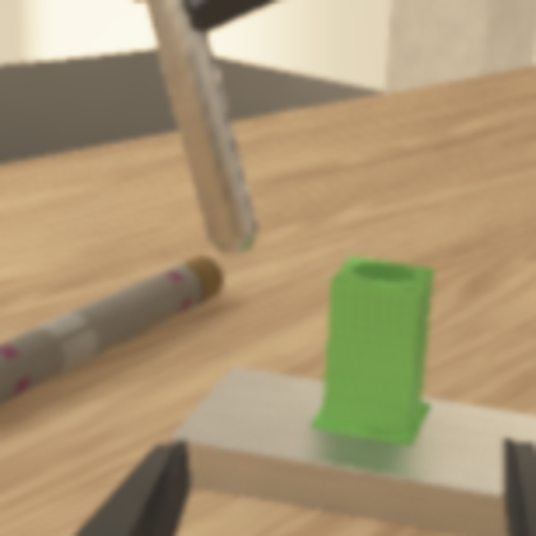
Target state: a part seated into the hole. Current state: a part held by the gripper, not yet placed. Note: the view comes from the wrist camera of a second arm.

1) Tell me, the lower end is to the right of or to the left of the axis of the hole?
left
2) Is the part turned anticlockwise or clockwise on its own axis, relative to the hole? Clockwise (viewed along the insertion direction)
clockwise
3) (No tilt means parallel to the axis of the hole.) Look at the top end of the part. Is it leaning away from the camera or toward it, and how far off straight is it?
Away from the camera, 5 degrees
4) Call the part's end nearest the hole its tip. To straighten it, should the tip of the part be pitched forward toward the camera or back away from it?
The tip should be pitched back away from the camera.
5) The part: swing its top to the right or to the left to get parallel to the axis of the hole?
right
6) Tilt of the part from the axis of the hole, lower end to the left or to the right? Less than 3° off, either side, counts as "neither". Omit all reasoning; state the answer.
right
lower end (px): (237, 250)
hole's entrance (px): (383, 272)
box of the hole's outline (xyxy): [351, 262, 416, 281]
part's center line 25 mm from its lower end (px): (210, 144)
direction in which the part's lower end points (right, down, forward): [0.21, 0.94, 0.29]
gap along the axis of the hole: 2.6 mm
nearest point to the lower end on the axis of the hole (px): (384, 261)
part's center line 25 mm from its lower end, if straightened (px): (241, 144)
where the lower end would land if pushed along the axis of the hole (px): (237, 261)
